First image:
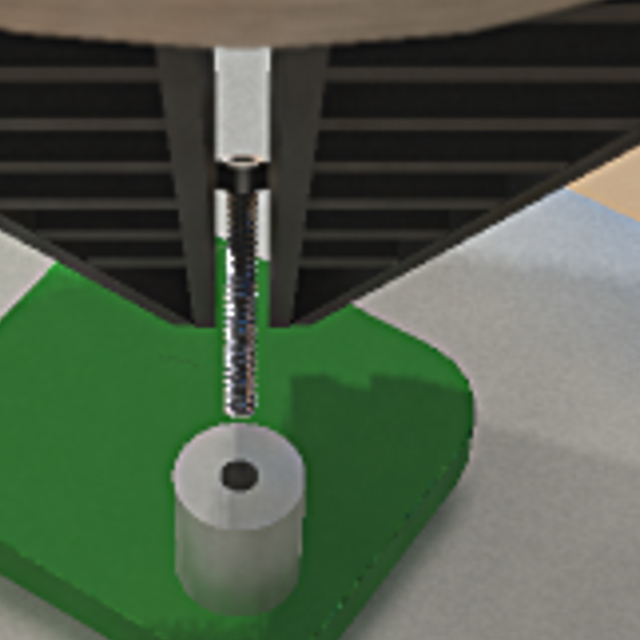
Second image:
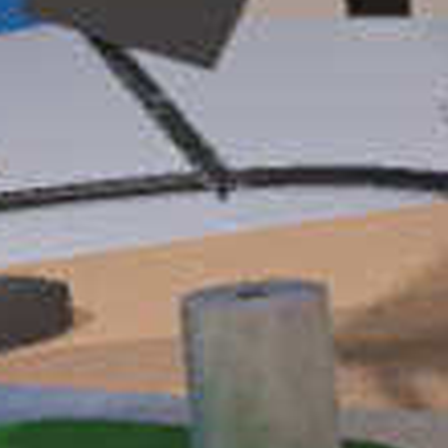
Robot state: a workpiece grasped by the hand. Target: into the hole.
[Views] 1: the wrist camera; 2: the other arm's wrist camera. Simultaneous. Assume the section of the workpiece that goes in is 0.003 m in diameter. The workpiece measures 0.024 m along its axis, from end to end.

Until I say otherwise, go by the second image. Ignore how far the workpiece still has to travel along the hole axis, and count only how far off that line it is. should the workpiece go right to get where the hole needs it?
yes

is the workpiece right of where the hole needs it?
no
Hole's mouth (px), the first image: x=239, y=475
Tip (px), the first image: x=240, y=412
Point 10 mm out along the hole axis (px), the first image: x=239, y=415
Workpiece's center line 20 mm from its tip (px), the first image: x=242, y=207
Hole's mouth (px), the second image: x=252, y=294
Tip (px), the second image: x=233, y=193
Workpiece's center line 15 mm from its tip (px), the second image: x=125, y=67
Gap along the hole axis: 9 mm
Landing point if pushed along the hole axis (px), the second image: x=243, y=295
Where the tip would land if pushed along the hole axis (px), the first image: x=239, y=469

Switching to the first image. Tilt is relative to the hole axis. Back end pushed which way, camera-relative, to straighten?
Toward the camera.
